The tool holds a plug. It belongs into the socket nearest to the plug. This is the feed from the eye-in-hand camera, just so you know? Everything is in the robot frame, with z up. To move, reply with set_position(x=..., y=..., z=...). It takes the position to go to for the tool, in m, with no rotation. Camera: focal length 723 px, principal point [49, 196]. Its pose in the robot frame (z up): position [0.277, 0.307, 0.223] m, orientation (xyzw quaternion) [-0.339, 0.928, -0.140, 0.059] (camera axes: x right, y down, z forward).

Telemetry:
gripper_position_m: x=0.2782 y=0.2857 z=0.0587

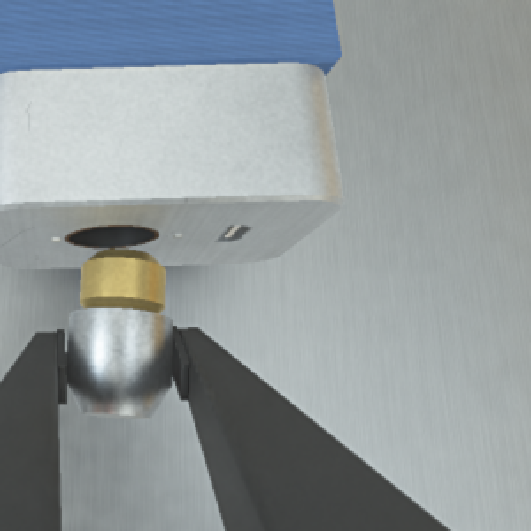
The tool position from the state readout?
x=0.2782 y=0.2857 z=0.0587
